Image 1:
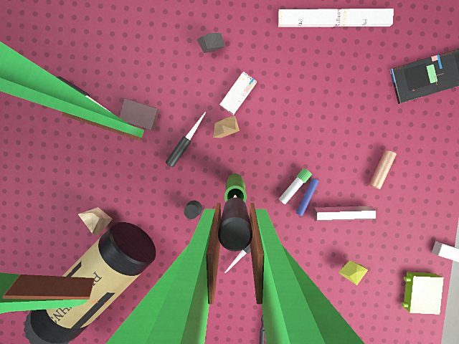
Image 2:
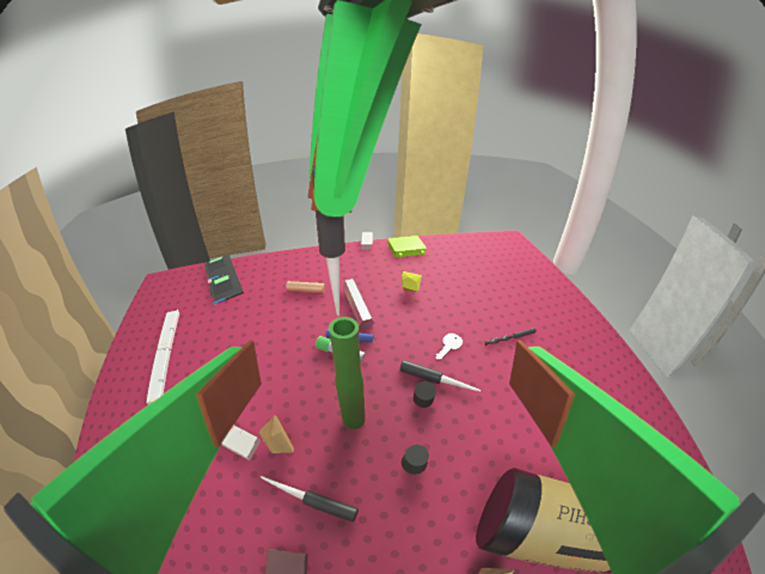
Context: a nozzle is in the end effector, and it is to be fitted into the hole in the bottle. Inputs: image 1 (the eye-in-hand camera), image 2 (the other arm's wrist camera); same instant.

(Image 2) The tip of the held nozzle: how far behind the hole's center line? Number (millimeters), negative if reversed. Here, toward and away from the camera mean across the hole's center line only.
-0.5
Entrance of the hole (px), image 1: (235, 196)
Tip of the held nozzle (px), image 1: (235, 195)
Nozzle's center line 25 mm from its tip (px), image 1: (235, 202)
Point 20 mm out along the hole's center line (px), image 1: (235, 201)
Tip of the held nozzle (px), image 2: (338, 314)
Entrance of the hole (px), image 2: (343, 327)
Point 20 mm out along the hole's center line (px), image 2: (341, 301)
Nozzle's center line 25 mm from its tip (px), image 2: (334, 278)
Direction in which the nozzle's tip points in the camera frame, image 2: [-0.03, 0.75, 0.66]
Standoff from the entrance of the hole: 11.3 mm
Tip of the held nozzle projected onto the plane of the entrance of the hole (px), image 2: (339, 328)
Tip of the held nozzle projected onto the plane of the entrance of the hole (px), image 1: (235, 193)

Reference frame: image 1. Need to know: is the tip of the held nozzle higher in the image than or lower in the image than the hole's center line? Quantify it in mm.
2.5 mm higher

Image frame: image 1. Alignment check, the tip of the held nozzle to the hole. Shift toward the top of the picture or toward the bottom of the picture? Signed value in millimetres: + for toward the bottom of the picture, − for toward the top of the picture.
2.5
